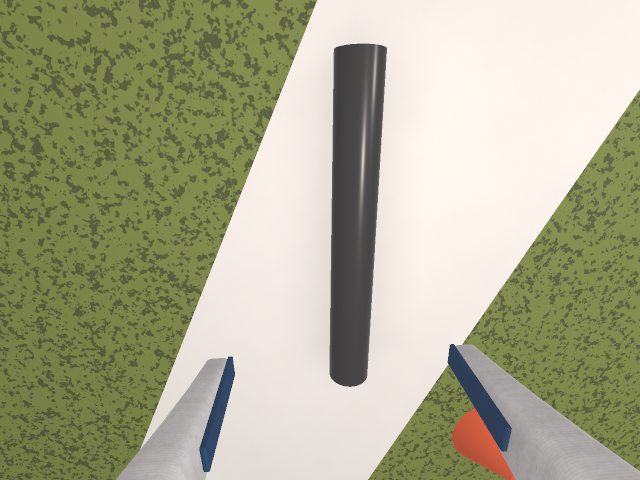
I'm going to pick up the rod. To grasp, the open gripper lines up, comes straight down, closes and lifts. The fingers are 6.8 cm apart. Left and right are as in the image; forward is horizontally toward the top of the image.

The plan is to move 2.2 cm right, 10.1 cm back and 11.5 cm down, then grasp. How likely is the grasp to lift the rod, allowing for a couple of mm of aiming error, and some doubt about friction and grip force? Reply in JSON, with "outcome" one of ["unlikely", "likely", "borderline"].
{"outcome": "borderline"}

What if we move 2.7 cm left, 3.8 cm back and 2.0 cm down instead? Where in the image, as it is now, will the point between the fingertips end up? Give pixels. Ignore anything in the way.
[269, 404]

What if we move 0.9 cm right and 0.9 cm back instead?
[368, 381]

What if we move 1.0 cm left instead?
[311, 360]

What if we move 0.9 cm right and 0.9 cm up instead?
[375, 378]
